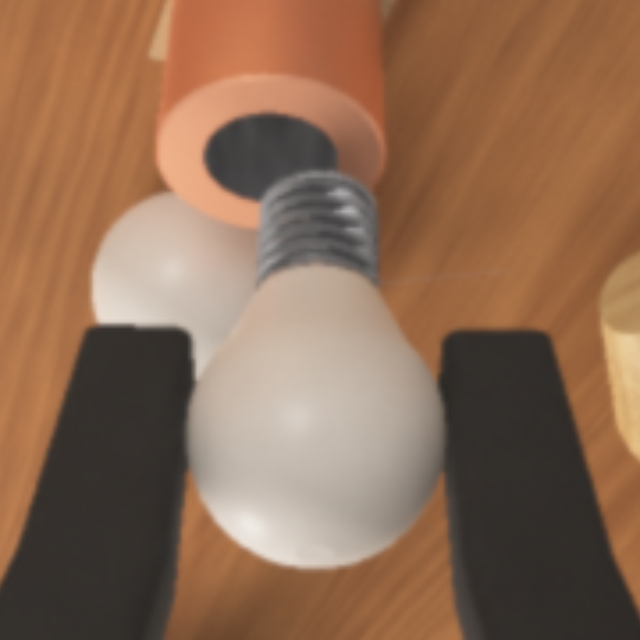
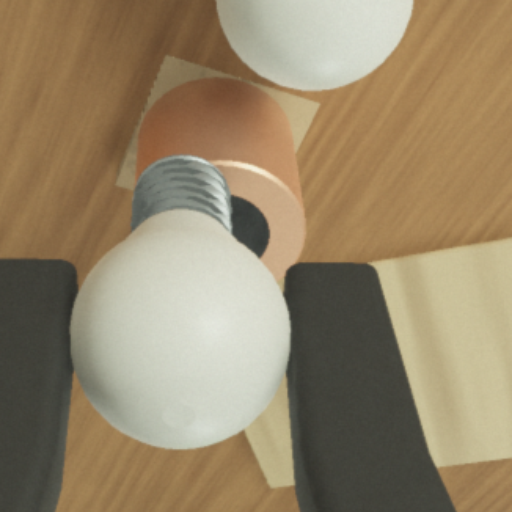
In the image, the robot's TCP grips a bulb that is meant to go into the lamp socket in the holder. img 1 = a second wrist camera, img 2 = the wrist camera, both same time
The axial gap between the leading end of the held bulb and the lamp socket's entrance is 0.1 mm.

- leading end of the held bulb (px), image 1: (318, 206)
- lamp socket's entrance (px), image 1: (270, 159)
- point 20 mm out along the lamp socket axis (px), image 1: (263, 332)
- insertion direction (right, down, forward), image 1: [0.02, -0.78, 0.63]
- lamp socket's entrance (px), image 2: (218, 235)
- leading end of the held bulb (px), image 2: (181, 192)
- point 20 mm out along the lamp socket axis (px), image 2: (222, 344)
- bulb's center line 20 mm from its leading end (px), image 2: (180, 298)
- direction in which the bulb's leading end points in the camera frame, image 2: [0.01, -0.56, 0.83]
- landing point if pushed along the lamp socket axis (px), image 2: (181, 191)
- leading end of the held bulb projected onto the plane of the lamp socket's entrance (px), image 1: (318, 205)
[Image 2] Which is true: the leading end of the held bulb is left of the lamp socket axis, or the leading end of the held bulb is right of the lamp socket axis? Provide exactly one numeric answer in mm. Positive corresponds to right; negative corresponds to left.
-4.5
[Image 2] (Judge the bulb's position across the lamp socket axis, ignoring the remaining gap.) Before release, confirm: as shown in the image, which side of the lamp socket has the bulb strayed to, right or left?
Left
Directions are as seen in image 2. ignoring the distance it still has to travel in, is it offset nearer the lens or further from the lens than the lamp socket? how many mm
nearer the lens, 6.8 mm
